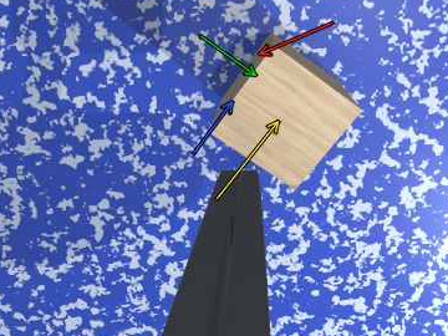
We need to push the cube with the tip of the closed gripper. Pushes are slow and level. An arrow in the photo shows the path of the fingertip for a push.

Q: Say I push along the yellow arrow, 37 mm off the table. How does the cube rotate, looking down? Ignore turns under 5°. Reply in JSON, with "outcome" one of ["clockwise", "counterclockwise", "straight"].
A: {"outcome": "straight"}
